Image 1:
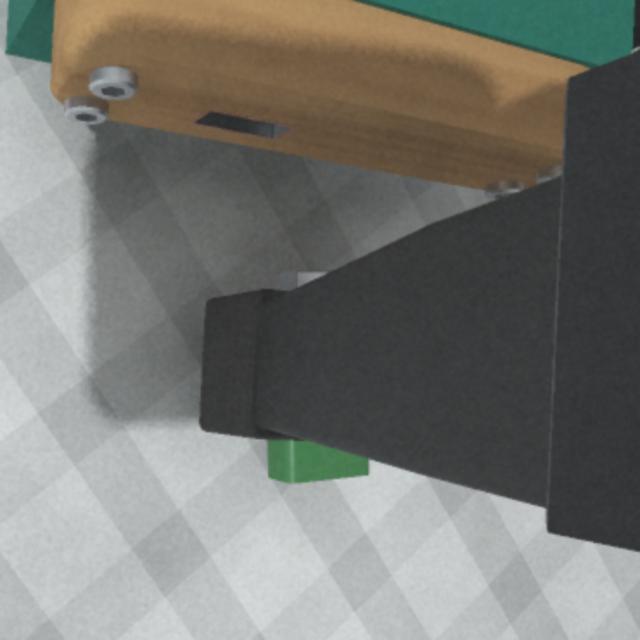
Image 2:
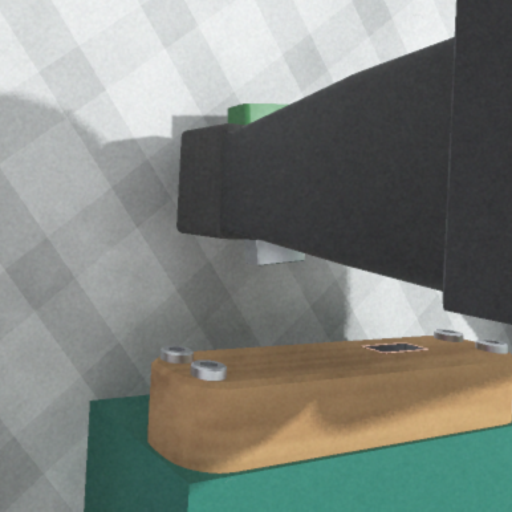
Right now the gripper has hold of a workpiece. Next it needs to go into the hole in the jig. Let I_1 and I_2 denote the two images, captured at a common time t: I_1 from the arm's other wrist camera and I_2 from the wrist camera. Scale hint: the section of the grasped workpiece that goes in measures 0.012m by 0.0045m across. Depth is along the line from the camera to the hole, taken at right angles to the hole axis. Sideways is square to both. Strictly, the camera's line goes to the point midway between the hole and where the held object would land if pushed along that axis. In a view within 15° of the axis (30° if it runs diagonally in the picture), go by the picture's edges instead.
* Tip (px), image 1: (318, 271)
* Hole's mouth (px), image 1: (243, 125)
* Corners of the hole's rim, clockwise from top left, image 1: (193, 122), (210, 110), (292, 127), (272, 138)
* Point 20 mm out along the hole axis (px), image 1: (235, 273)
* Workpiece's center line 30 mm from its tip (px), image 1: (318, 459)
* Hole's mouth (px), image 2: (395, 347)
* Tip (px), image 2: (275, 262)
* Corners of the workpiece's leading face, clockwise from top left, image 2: (244, 264), (291, 259), (305, 260), (258, 266)
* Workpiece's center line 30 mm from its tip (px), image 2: (266, 119)
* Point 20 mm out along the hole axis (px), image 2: (399, 250)
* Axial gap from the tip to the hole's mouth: 15.9 mm
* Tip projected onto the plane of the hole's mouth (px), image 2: (271, 339)
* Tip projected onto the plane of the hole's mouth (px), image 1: (323, 172)
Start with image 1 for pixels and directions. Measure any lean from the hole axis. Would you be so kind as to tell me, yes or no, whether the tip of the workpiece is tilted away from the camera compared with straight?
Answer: No
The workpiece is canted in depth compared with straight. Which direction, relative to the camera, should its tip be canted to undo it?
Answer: Away from the camera
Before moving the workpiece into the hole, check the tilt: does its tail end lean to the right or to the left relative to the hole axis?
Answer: Right
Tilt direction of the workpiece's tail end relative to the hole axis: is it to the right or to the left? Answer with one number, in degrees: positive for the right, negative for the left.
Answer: 3
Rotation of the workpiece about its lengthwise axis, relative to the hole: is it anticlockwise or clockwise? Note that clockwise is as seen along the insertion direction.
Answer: Clockwise
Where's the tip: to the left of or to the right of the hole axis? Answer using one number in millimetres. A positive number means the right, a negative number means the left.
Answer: 11.8
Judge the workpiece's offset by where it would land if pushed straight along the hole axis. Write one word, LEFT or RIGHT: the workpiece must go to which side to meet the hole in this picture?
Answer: LEFT
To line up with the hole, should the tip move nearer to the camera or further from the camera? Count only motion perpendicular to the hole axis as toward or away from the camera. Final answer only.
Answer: Nearer
